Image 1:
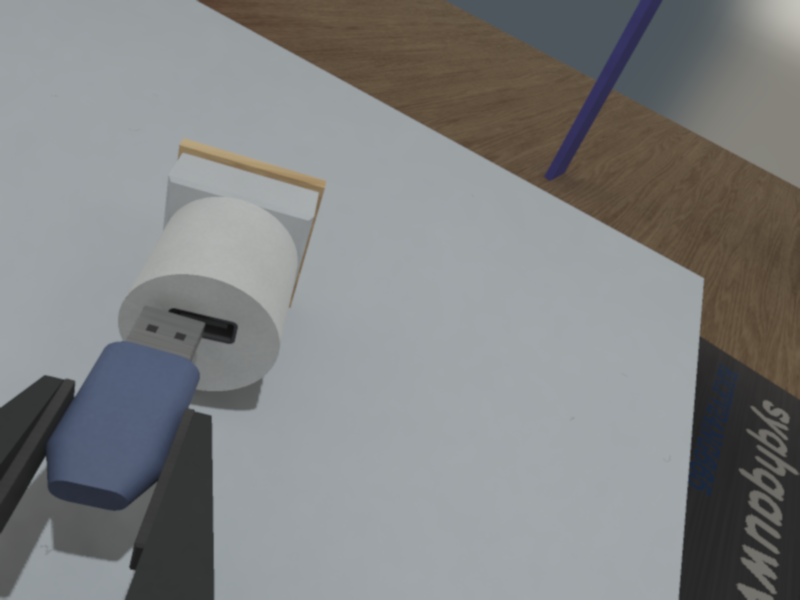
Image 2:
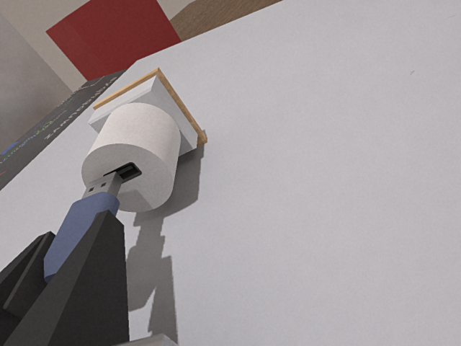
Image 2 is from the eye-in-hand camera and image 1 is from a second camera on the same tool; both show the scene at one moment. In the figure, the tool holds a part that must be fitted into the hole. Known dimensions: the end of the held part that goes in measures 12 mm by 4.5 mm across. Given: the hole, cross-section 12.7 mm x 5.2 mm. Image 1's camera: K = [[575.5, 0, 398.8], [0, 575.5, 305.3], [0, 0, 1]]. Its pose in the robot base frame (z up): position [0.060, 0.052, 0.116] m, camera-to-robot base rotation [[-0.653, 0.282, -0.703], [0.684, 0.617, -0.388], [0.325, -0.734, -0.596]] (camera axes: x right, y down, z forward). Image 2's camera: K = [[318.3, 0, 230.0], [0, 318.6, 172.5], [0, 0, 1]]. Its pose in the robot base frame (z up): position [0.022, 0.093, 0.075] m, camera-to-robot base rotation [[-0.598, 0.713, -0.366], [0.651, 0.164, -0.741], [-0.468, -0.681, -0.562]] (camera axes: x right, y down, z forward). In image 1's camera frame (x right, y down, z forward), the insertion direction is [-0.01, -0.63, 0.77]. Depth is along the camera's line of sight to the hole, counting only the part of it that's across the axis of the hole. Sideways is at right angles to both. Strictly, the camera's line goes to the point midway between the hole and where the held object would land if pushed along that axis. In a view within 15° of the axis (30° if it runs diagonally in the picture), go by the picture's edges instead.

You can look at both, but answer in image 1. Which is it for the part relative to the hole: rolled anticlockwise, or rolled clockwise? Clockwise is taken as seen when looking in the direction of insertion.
clockwise
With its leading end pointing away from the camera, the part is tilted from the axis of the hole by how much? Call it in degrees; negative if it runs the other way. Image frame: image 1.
-1
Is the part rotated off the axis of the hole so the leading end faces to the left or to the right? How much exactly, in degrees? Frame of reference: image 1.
2 degrees right
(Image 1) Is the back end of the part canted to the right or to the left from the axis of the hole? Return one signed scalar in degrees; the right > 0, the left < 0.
-2
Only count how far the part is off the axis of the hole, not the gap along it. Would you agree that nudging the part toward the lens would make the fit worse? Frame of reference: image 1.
Yes
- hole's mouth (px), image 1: (202, 326)
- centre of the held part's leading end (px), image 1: (174, 321)
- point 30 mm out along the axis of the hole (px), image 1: (157, 444)
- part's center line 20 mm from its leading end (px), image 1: (137, 396)
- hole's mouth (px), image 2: (122, 174)
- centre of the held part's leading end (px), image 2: (106, 180)
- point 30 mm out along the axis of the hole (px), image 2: (98, 239)
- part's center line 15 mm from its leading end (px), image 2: (93, 211)
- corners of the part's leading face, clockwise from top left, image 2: (89, 181), (115, 171), (123, 179), (97, 189)
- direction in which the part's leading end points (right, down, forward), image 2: [-0.01, -0.65, 0.76]
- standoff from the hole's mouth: 2.2 mm
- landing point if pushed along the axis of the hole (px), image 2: (108, 176)
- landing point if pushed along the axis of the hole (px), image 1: (177, 314)
